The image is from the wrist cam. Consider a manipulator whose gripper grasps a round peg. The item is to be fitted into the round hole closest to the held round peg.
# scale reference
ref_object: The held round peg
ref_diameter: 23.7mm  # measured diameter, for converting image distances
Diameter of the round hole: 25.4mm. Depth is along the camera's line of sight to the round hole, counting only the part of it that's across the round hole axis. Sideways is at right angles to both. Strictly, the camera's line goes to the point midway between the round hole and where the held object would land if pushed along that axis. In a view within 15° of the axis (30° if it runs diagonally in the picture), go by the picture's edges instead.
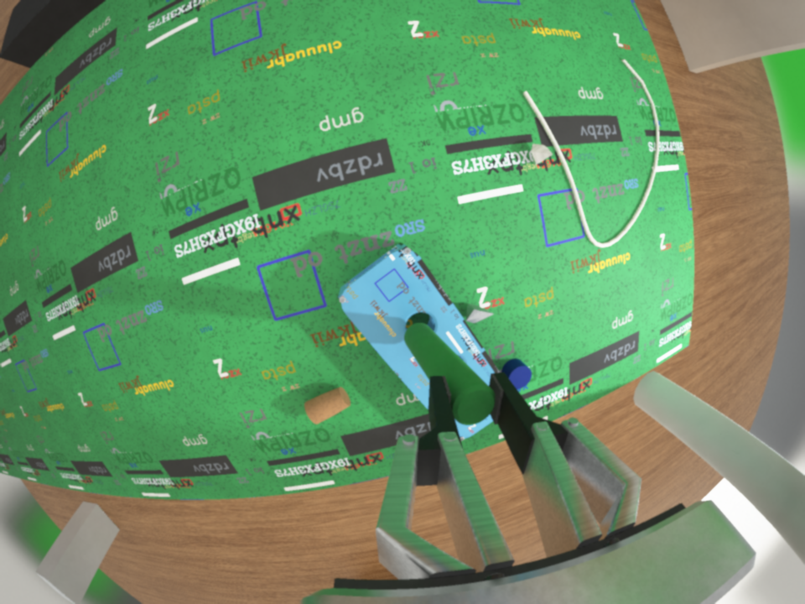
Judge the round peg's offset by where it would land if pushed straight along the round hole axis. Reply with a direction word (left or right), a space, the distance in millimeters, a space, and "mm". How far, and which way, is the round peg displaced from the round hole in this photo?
left 5 mm
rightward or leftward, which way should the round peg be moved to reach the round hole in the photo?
rightward
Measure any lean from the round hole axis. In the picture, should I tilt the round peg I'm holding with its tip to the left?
No
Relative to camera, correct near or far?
Near
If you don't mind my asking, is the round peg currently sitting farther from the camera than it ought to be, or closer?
farther
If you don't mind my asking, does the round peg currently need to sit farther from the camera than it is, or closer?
closer
